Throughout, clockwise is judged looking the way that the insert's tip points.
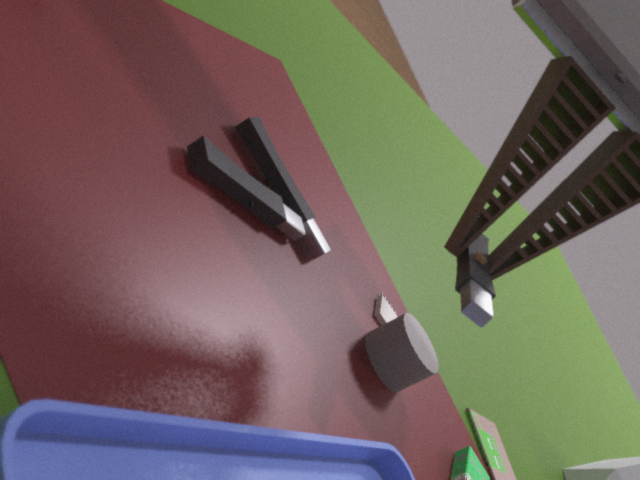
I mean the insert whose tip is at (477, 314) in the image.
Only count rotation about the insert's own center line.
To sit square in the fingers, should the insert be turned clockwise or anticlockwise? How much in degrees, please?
Anticlockwise, 7°
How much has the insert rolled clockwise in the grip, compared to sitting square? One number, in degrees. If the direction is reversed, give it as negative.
+7
